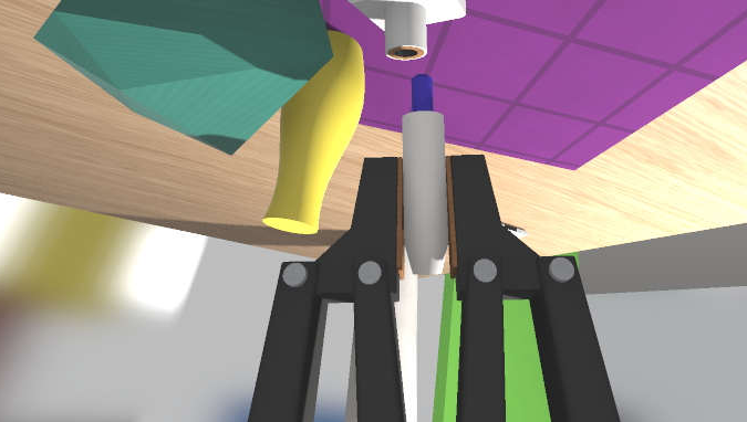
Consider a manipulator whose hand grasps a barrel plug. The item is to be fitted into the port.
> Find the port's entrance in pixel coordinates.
[406, 53]
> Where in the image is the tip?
[421, 76]
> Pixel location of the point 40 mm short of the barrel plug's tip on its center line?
[426, 233]
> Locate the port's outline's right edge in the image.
[417, 52]
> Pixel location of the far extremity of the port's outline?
[406, 57]
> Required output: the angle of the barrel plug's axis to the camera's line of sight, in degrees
67°
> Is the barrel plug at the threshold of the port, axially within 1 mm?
No
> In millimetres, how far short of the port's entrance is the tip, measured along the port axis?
6 mm
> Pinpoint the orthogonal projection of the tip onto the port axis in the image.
[406, 76]
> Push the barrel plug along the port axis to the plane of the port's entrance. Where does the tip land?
[421, 53]
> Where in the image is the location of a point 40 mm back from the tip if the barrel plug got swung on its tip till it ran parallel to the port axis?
[426, 232]
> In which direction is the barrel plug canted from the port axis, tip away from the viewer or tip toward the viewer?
Away
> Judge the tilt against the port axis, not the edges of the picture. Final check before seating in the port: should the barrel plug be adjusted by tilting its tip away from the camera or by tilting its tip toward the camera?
It should be adjusted by tilting its tip 7° toward the camera.
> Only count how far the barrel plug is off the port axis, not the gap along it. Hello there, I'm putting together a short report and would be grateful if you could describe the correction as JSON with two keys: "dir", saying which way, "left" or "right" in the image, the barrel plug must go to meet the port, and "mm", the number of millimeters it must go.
{"dir": "left", "mm": 4}
